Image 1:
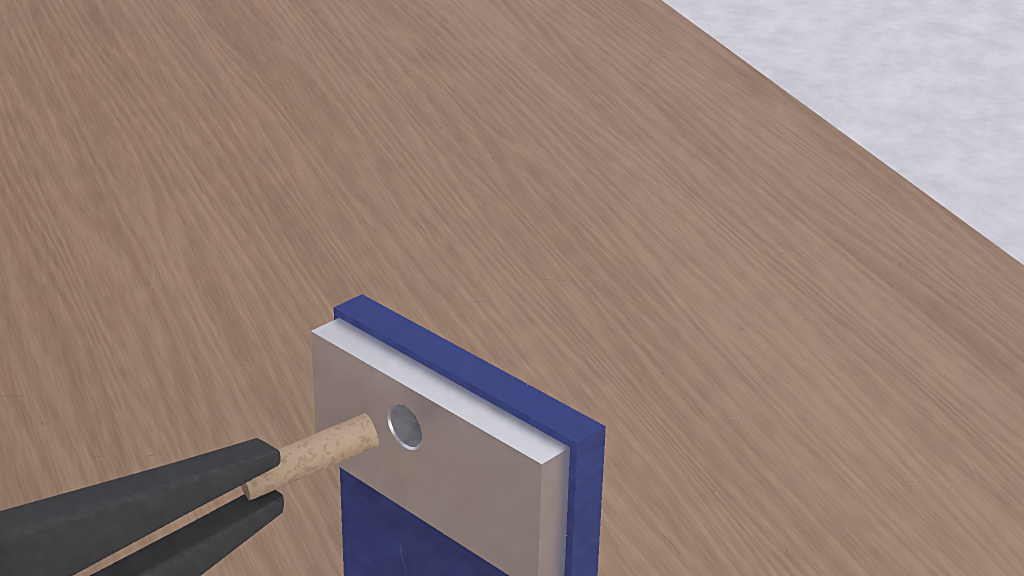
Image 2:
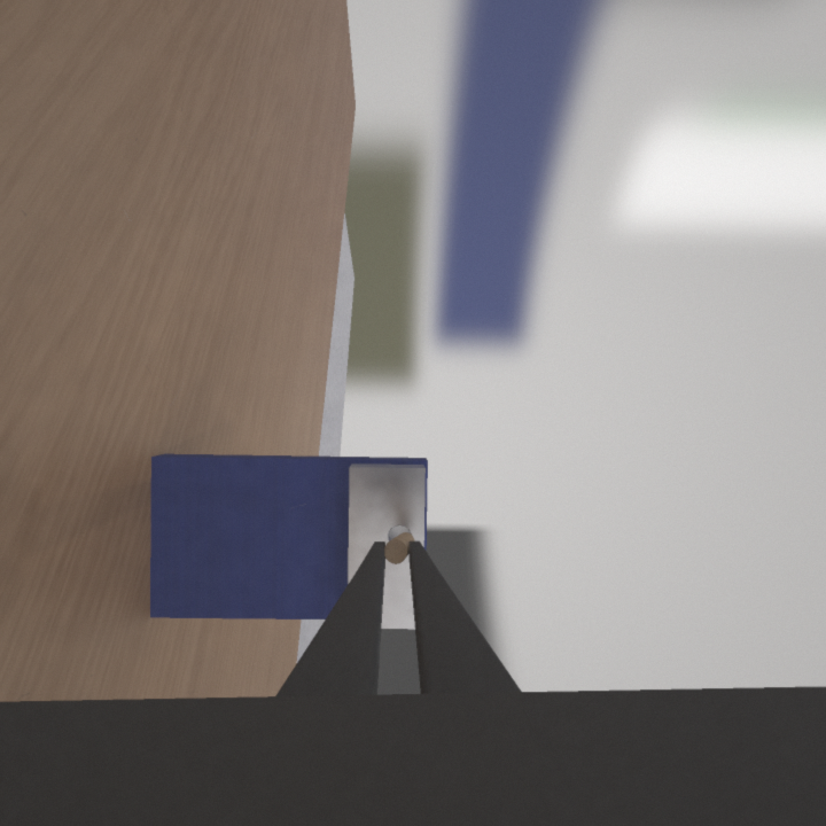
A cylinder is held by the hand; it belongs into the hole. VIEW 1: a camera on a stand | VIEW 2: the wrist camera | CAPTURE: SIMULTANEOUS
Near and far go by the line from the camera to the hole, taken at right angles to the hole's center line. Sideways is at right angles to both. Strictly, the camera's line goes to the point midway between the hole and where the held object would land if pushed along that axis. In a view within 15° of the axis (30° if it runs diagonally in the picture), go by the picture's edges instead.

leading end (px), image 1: (370, 429)
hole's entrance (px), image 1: (404, 426)
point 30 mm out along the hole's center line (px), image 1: (309, 478)
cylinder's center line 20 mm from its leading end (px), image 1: (294, 462)
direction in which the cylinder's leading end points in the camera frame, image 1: [0.87, -0.35, 0.34]
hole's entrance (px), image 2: (399, 537)
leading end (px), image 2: (405, 542)
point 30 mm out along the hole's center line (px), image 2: (400, 568)
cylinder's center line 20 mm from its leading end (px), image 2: (400, 547)
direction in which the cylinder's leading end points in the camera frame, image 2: [0.13, 0.29, 0.95]
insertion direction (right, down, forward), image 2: [-0.01, -0.01, 1.00]
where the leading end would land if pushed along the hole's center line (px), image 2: (405, 534)
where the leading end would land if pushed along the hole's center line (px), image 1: (399, 414)
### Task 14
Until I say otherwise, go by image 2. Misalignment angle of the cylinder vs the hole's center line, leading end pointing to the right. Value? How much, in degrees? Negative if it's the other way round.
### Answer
7.3
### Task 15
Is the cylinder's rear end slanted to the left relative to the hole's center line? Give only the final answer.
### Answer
yes
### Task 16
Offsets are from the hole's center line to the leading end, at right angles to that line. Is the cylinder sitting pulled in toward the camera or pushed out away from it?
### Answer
Pulled in toward the camera, 1.5 mm.
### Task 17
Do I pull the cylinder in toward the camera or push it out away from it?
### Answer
Push it out away from the camera, 1.5 mm.
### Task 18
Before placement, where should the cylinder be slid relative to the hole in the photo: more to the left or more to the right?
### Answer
It should be slid more to the left.
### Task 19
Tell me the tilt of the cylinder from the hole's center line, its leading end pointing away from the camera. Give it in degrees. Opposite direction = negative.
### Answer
17.8
